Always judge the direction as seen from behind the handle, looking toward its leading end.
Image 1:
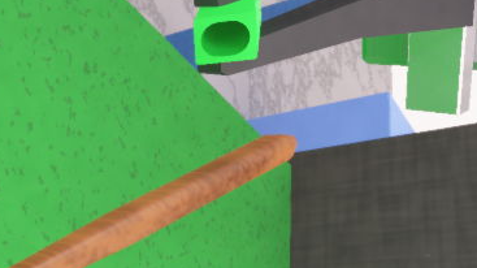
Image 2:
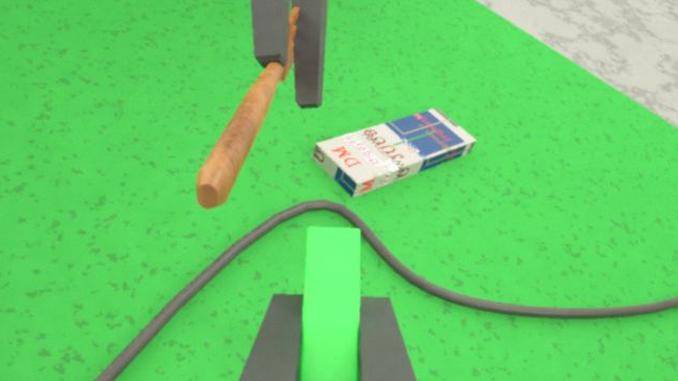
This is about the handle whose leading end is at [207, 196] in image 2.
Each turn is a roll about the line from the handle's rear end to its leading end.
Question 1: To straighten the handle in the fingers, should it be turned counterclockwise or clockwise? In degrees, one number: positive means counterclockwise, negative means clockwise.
-27

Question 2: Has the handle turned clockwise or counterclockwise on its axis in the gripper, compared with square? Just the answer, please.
counterclockwise
